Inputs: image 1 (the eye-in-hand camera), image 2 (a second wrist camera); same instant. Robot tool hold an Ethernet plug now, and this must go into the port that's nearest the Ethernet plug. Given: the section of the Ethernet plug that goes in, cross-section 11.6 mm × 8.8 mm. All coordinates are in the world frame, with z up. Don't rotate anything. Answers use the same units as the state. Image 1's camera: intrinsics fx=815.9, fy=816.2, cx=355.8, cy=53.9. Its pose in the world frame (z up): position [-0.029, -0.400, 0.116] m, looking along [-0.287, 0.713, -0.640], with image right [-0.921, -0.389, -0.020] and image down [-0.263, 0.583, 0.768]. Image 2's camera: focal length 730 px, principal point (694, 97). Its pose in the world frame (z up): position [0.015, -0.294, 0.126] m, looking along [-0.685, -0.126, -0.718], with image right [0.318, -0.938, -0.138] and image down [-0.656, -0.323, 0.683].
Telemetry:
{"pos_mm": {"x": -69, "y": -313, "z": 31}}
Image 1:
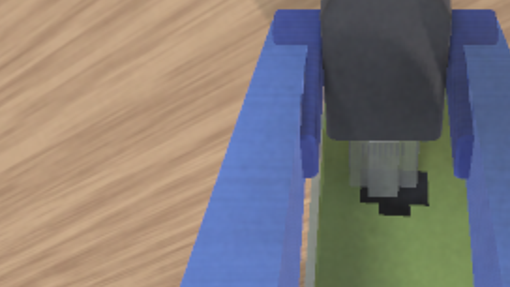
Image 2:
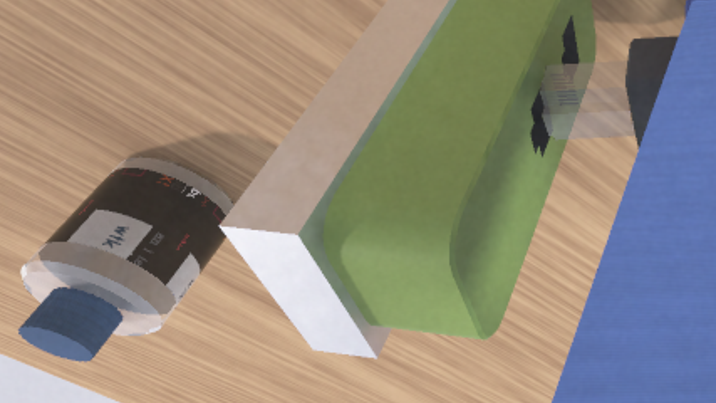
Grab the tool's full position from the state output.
{"x": -69, "y": -313, "z": 31}
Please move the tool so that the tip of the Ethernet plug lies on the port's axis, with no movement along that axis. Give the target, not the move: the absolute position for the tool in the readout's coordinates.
{"x": -71, "y": -314, "z": 33}
